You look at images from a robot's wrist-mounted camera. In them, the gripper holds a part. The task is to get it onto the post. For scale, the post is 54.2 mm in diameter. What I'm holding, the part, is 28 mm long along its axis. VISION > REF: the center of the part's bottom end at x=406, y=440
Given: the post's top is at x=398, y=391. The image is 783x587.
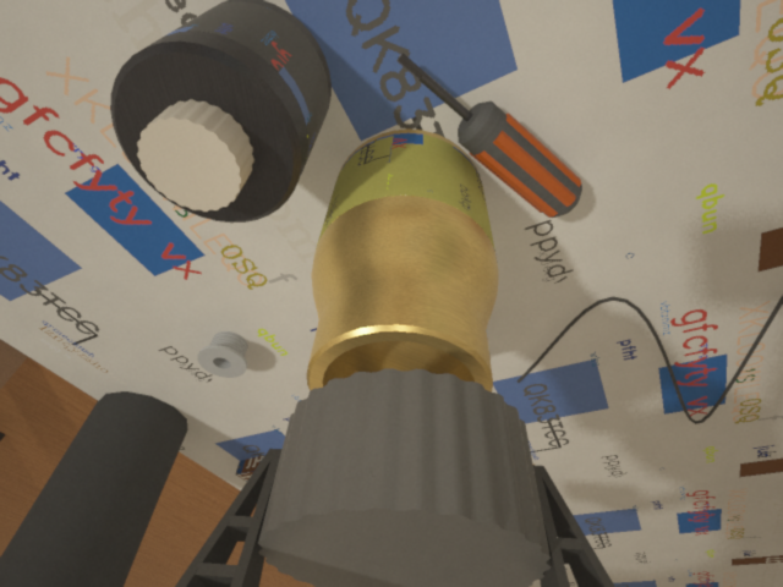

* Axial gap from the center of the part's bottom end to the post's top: 17.5 mm

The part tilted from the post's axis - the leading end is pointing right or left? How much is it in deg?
0°
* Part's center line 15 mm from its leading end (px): x=404, y=500
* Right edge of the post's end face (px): x=488, y=395

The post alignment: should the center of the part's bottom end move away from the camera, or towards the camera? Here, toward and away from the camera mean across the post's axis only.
Away

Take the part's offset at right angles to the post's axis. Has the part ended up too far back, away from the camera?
No
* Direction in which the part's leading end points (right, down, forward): [0.06, -0.68, 0.73]
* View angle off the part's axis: 62°
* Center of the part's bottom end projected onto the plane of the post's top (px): x=408, y=382
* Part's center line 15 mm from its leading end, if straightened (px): x=404, y=500
